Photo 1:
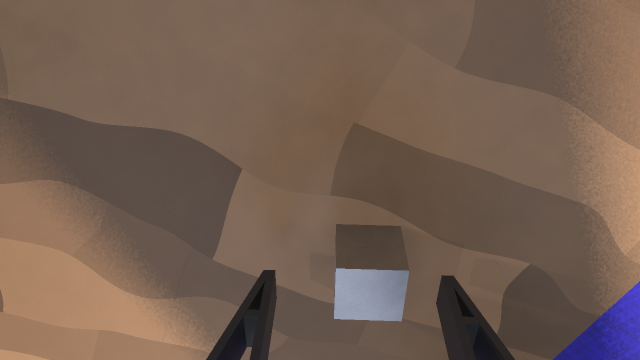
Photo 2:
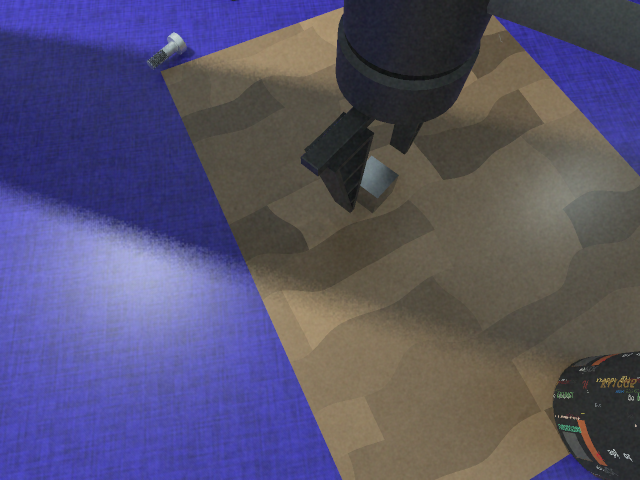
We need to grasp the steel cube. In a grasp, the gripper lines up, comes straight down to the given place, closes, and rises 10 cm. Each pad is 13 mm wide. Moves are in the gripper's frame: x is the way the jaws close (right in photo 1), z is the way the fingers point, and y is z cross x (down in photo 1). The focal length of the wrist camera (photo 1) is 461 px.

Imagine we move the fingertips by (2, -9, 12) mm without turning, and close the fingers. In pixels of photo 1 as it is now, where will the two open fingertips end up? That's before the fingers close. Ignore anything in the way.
(285, 241) and (442, 246)

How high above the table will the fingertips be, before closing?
3 mm

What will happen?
It's held firmly, and lifts cleanly.
